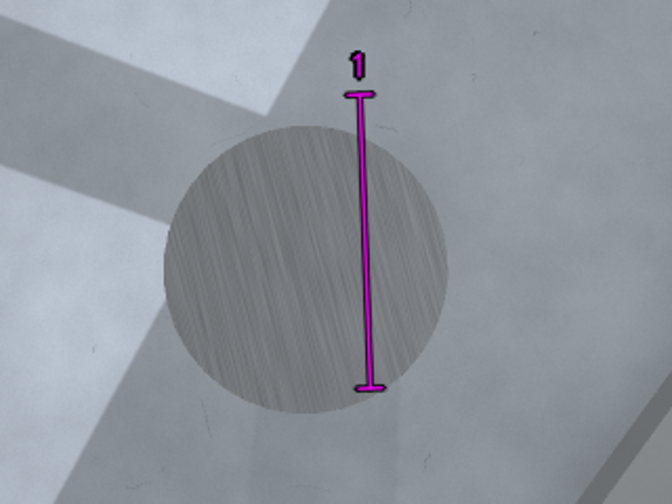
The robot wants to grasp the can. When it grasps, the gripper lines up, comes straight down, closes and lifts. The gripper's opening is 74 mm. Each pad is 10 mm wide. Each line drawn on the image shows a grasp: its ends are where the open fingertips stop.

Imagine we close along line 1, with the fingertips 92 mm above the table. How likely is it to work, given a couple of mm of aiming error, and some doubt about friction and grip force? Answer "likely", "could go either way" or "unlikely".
likely
